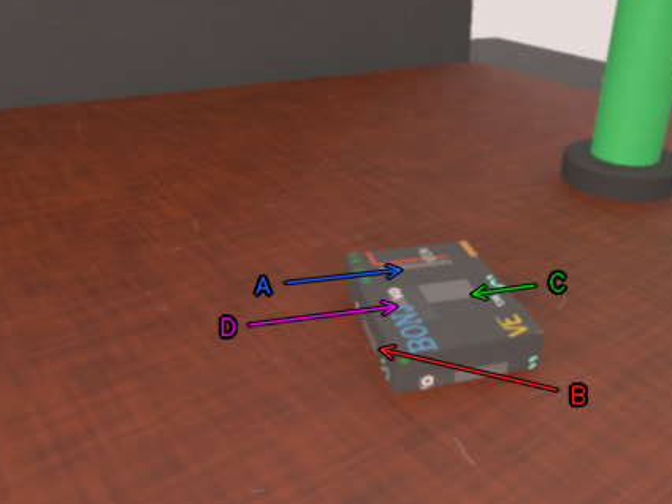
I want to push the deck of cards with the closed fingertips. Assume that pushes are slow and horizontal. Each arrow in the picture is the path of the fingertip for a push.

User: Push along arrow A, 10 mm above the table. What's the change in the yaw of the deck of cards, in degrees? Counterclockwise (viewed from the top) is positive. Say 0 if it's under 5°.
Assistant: -30
